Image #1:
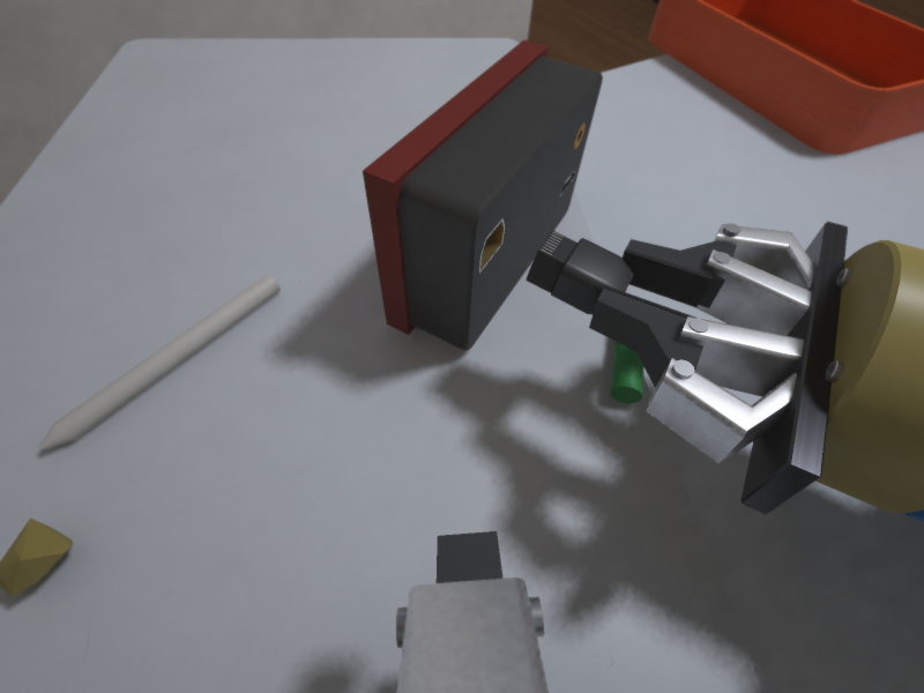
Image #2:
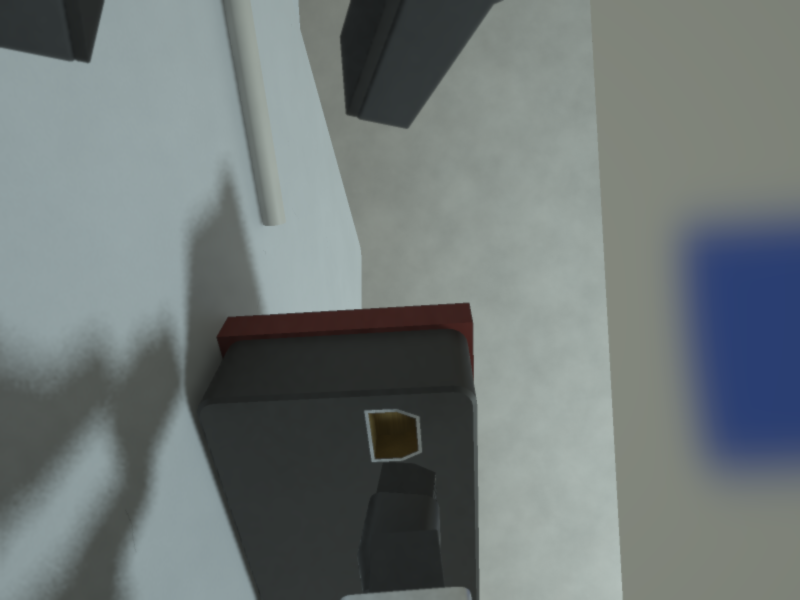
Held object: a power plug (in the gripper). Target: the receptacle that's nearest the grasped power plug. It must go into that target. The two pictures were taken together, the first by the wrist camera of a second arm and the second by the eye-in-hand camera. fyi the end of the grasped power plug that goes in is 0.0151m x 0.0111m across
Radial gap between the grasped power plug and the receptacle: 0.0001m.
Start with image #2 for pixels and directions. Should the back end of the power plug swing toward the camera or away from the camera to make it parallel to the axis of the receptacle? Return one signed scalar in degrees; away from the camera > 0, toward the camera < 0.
-1
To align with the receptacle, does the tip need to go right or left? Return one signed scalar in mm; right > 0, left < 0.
-4.1
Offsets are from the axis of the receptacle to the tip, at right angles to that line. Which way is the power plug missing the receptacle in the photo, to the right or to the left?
It's missing it to the right.
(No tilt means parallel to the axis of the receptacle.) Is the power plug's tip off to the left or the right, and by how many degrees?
The right, 7°
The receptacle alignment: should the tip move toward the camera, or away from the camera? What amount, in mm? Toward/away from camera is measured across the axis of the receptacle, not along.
0.6 mm away
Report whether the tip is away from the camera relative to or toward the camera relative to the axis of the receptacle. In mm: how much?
0.6 mm toward
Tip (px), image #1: (540, 253)
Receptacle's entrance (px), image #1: (492, 244)
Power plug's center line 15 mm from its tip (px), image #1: (584, 275)
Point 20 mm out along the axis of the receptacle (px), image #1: (549, 267)
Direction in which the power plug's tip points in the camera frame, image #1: [-0.86, -0.48, 0.17]
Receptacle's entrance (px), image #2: (394, 435)
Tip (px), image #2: (410, 487)
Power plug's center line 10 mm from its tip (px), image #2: (405, 525)
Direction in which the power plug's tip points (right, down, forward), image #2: [0.14, -0.50, 0.85]
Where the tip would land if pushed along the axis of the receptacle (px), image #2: (411, 434)
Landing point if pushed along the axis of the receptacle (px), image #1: (493, 234)
